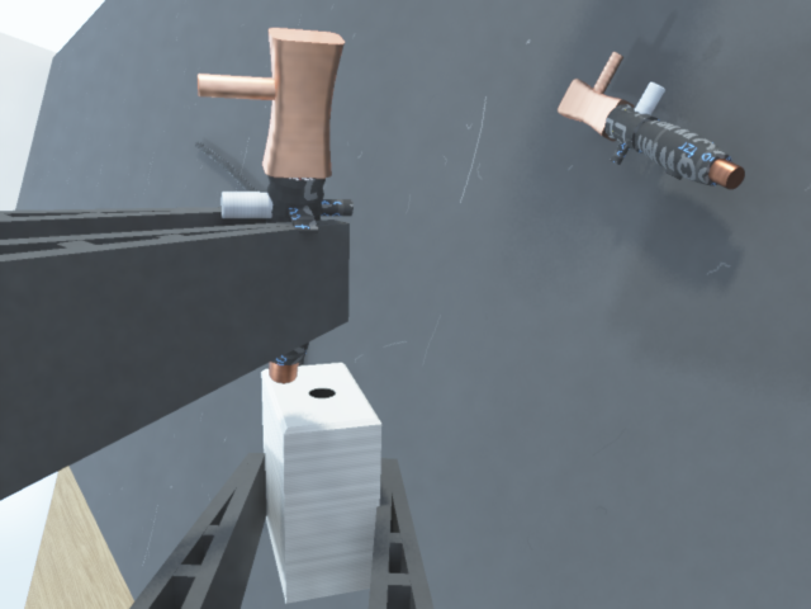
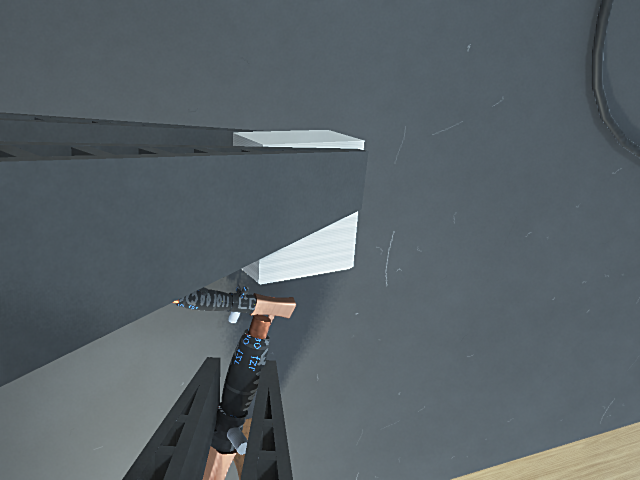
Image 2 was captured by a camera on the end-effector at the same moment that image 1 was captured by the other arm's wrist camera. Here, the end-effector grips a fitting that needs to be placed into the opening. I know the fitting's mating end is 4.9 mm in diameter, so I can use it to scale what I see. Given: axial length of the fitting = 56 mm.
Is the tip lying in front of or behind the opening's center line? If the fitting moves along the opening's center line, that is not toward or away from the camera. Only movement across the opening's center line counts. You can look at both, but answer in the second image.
In front

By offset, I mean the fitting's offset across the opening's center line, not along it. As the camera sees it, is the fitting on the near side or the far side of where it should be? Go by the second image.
the near side

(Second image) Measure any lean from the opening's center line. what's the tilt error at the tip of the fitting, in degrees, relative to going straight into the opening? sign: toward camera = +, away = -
-6°

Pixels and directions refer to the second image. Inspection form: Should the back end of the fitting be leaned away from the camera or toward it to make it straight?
The back end should be leaned 6° away from the camera.

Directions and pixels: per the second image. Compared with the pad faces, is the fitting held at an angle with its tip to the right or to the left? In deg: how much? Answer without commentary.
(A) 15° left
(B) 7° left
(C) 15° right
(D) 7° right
C
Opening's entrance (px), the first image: x=322, y=393
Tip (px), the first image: x=283, y=375
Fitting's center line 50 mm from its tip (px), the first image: x=303, y=81
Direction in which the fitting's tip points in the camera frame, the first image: [-0.14, 0.83, 0.53]
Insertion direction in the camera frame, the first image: [-0.03, 0.95, 0.30]
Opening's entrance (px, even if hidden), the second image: x=287, y=265
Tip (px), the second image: x=262, y=318
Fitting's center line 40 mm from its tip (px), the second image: x=219, y=451
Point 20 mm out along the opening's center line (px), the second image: x=284, y=330
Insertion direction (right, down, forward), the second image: [0.06, -0.94, -0.33]
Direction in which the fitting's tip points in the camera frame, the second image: [0.31, -0.93, -0.20]
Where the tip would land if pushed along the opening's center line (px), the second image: x=263, y=284
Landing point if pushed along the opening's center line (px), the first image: x=284, y=425
